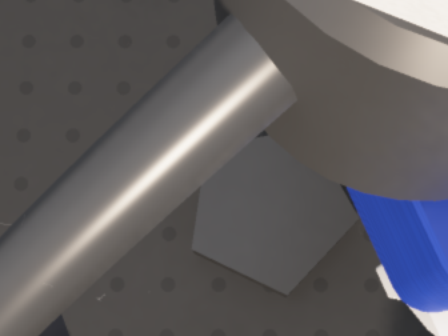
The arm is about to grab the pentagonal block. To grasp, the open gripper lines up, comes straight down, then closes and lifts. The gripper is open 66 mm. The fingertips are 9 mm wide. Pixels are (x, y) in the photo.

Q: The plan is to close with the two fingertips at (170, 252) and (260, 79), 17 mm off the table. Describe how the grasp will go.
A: The fingers miss it, and close on air.
